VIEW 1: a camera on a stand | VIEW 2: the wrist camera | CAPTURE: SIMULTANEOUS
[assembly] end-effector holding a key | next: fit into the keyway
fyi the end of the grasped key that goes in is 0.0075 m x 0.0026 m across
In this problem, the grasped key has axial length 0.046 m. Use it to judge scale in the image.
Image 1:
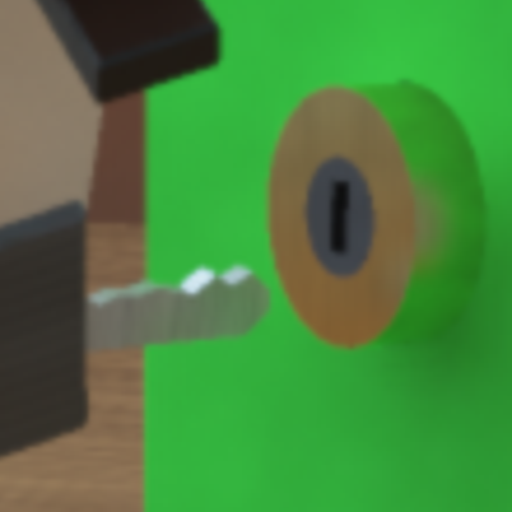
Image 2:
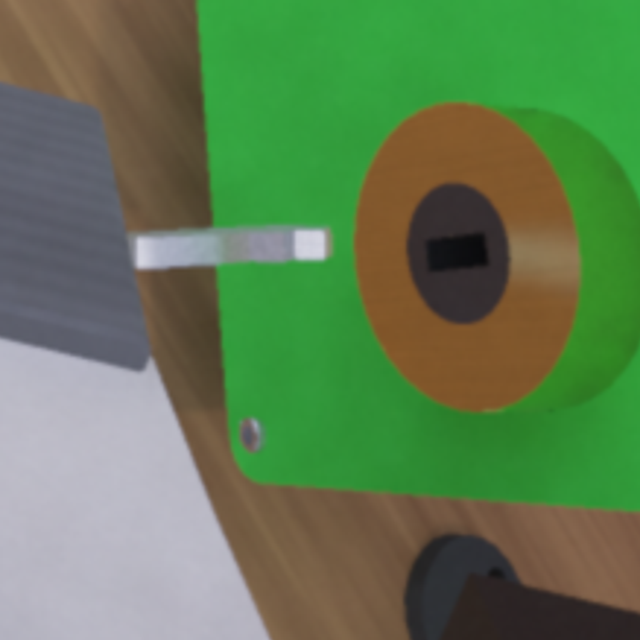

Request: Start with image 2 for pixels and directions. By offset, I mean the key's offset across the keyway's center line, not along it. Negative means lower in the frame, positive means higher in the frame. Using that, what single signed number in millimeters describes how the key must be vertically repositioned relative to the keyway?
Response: -0.8 mm
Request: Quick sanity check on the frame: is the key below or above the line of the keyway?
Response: Above
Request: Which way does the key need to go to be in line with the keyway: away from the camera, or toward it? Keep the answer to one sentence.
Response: It needs to go toward the camera.
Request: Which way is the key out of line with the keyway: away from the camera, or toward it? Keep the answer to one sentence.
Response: It is out of line away from the camera.
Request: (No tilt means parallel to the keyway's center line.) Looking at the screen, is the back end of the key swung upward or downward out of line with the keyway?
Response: downward
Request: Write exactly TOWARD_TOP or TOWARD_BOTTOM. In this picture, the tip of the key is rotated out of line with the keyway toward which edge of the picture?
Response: TOWARD_TOP
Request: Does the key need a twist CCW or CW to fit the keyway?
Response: It needs a 9.7° twist CCW.
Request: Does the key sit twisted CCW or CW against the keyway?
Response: It sits twisted 9.7° CW.
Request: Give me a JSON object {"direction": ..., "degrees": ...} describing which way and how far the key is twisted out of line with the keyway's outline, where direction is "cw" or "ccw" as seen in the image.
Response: {"direction": "cw", "degrees": 9.7}
